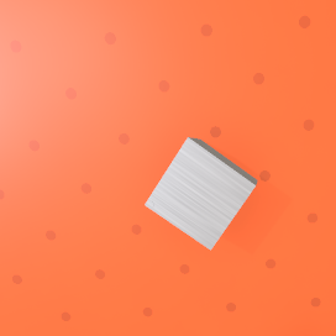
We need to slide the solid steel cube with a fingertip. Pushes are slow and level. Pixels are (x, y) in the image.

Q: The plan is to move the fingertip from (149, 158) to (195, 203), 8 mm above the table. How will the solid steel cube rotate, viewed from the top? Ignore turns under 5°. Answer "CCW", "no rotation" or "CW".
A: CCW
